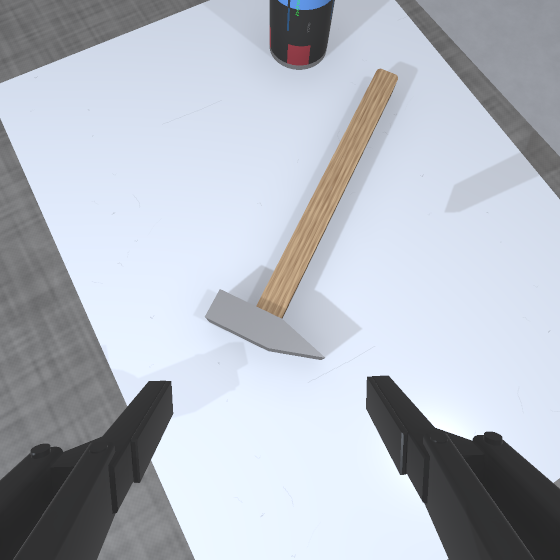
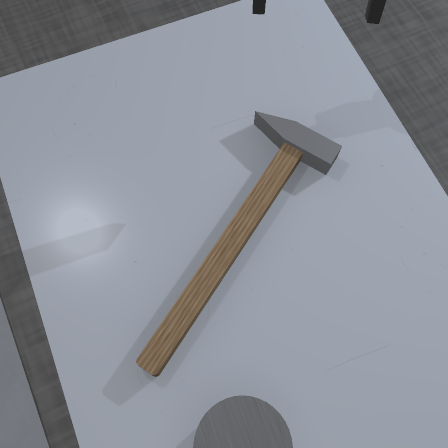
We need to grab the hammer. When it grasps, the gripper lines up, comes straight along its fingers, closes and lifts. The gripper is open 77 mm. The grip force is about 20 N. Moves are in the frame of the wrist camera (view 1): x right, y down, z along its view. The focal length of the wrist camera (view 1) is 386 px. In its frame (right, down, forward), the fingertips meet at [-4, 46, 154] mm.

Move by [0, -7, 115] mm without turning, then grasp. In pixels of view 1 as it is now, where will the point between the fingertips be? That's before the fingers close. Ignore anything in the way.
[273, 335]

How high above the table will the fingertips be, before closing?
15 mm

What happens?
It's held firmly, and lifts cleanly.
